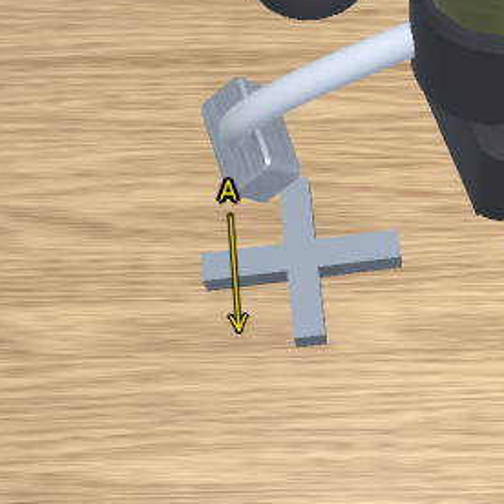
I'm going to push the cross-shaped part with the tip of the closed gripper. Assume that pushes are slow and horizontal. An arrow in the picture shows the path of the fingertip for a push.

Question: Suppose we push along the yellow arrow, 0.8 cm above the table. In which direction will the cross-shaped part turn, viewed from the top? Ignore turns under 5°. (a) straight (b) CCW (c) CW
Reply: b
